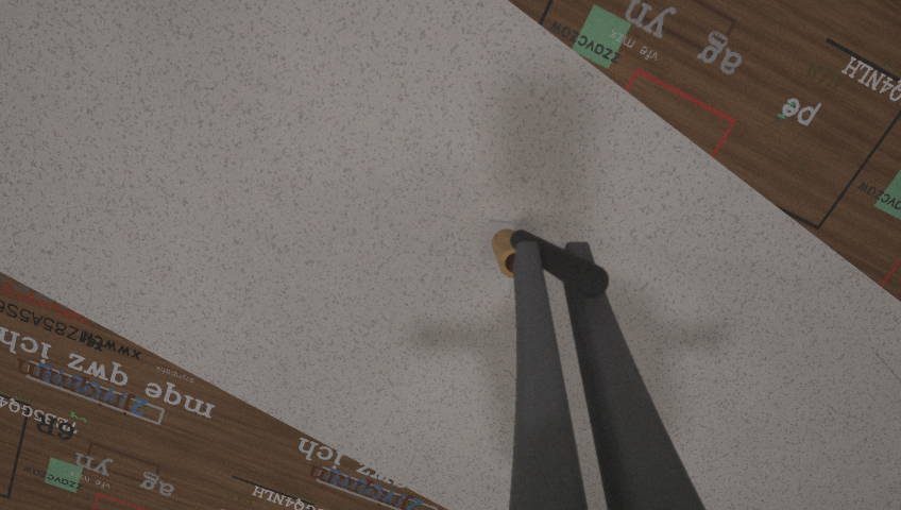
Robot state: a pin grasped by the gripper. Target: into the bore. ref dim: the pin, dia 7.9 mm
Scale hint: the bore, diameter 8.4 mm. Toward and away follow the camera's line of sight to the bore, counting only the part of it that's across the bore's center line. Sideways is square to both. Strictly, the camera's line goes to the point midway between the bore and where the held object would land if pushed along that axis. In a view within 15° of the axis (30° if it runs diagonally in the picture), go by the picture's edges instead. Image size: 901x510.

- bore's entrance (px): (515, 263)
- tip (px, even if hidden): (519, 239)
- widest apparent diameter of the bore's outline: 22 px
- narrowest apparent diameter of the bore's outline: 20 px
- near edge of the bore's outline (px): (511, 253)
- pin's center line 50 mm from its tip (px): (565, 266)
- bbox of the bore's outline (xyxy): [505, 252, 526, 273]
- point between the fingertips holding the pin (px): (549, 253)
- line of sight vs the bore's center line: 20 deg
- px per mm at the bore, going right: 2.6
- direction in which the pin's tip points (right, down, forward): [-0.08, -0.18, 0.98]
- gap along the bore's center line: 6.5 mm
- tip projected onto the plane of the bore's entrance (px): (517, 235)
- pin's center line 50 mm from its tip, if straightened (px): (548, 289)
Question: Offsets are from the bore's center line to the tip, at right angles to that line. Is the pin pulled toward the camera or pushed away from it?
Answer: pulled
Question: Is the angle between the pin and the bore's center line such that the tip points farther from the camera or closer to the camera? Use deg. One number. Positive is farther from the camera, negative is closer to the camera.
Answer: 4
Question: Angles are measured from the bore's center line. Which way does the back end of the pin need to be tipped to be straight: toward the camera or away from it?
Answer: The back end needs to be tipped away from the camera.
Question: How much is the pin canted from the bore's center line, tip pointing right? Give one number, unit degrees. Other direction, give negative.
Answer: -8
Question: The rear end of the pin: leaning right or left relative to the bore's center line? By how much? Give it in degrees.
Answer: right, 8 deg
